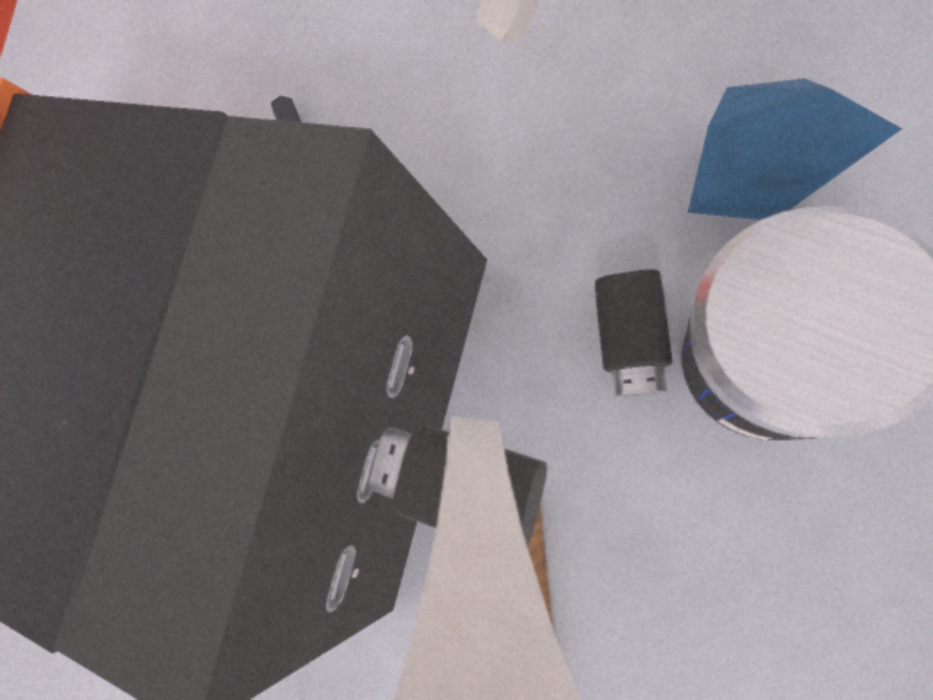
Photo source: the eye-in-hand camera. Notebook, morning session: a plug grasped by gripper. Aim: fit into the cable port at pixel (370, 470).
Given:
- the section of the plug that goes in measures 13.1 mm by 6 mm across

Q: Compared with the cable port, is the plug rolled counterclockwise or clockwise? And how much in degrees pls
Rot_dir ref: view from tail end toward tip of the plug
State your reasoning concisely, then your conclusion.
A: Across its tip, its midline runs from (373, 490) to (389, 427)
Matched to the cable port, that would run from (372, 490) to (390, 427)
So it's rolled about 2° counterclockwise
=> counterclockwise, 2 deg
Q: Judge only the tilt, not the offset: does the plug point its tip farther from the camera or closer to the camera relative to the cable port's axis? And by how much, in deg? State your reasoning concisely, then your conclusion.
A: Tip at (381, 458)
30 mm back along its center line: (522, 506)
If it were straight, that would be at (524, 505)
The difference has a component of 1.1 px closer to the camera
At about 1.05 px/mm, that's 1.1 / 1.05 = 1.0 mm
Its tail end leans asin(1.0 / 30) = 2° that way, so its tip points farther from the camera
=> farther, 2 deg
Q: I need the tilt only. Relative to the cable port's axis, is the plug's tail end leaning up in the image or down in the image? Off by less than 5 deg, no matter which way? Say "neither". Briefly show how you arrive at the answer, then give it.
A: Tip at (381, 458)
30 mm back along its center line: (522, 506)
If it were straight, that would be at (524, 505)
The difference has a component of 1.2 px down in the image
At about 5.71 px/mm, that's 1.2 / 5.71 = 0.2 mm
Its tail end leans asin(0.2 / 30) = 0° that way
=> neither
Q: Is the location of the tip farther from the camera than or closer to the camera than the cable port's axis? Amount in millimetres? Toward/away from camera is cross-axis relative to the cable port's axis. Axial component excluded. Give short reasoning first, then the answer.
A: Tip at (381, 458), cable port at (370, 470)
Gap along the axis ≈ 9.2 mm
Pushed straight in, it lands at (343, 445)
Its miss has a component of 34.6 px closer to the camera
Scale that way ≈ 2.15 px/mm
Offset = 34.6 / 2.15 = 16.1 mm
=> closer, 16.1 mm
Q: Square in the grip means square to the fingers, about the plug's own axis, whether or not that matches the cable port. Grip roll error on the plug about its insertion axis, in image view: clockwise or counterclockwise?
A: clockwise
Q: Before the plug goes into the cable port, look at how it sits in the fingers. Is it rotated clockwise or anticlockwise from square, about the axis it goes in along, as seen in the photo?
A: It's rotated clockwise from square.
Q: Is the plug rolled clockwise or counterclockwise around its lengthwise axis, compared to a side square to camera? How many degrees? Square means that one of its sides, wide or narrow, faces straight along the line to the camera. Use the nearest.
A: counterclockwise, 11 deg
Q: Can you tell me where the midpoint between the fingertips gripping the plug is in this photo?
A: (466, 478)
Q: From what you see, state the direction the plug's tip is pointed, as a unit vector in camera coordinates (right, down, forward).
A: [-0.90, -0.21, 0.38]
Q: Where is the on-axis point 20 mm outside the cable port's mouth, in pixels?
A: (449, 497)
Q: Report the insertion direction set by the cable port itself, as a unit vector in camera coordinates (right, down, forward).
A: [-0.91, -0.21, 0.35]
